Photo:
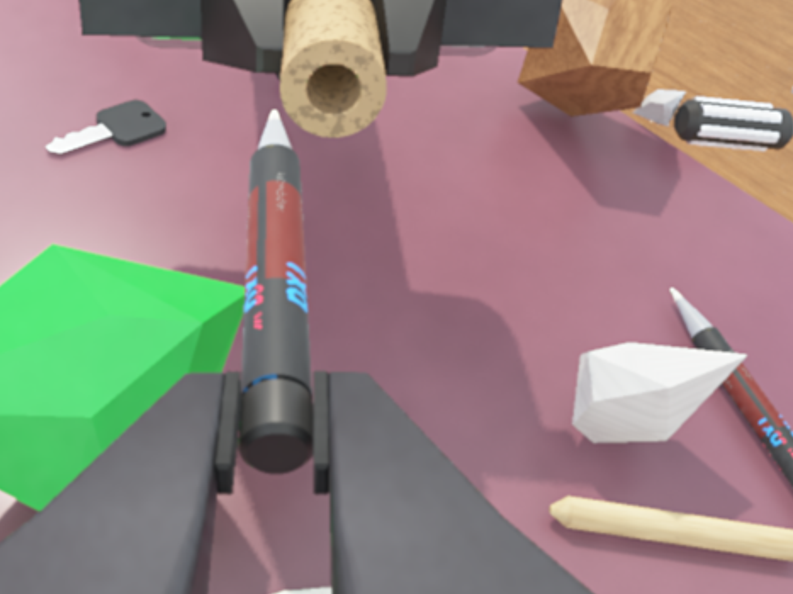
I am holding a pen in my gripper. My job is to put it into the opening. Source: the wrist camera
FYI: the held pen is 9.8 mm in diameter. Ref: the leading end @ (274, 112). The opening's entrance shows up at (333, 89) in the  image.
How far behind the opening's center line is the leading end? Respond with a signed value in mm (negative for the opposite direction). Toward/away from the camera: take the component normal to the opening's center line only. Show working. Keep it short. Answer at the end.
Leading end at (274, 112), opening at (333, 89)
Gap along the axis ≈ 11.1 mm
Pushed straight in, it lands at (276, 90)
Its miss has a component of 1.7 px away from the viewer
Scale that way ≈ 4.09 px/mm
Offset = 1.7 / 4.09 = 0.4 mm
Answer: 0.4
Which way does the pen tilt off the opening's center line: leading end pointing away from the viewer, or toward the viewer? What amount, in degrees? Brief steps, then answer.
Leading end at (274, 112)
50 mm back along its center line: (275, 249)
If it were straight, that would be at (263, 243)
The difference has a component of 5.7 px away from the viewer
At about 4.9 px/mm, that's 5.7 / 4.9 = 1.2 mm
Its rear end leans asin(1.2 / 50) = 1° that way, so its leading end points toward the viewer
Answer: 1° toward
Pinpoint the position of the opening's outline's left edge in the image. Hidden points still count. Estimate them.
(306, 89)
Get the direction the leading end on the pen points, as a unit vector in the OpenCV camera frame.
[-0.04, -0.57, 0.82]
